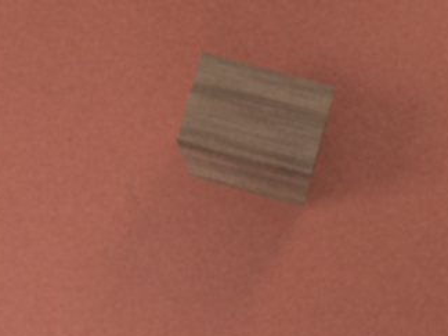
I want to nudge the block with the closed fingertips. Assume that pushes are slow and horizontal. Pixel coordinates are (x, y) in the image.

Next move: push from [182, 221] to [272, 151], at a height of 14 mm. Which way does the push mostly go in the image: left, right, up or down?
right

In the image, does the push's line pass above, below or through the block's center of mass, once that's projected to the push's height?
Below it

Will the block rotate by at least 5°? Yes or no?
Yes
